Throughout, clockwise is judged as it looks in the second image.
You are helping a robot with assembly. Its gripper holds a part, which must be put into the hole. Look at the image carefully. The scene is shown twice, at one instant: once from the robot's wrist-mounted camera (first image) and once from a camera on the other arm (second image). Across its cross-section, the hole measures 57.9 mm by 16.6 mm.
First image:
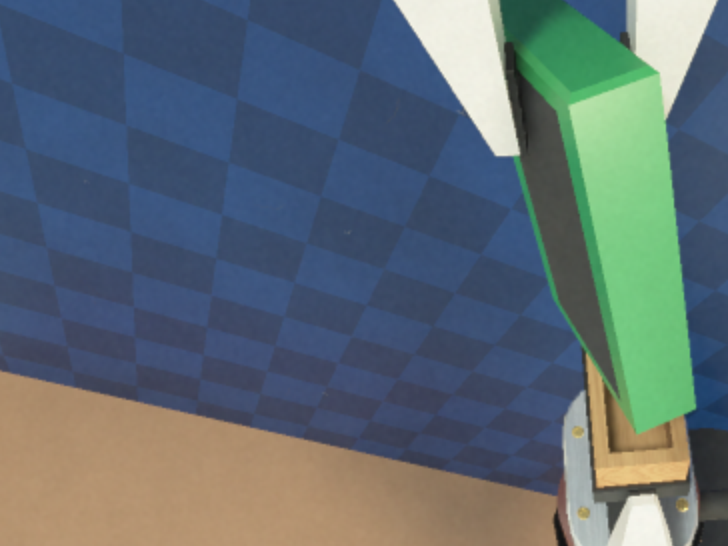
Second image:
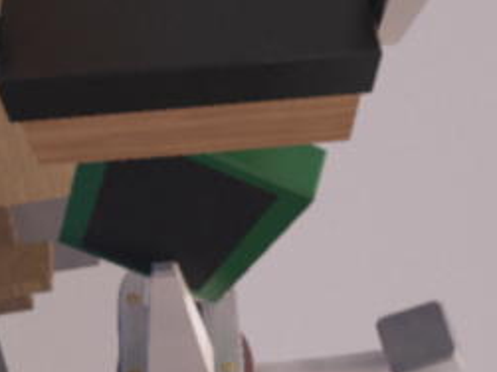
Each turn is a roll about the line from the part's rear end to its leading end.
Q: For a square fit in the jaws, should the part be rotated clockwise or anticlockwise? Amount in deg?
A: anticlockwise, 19°
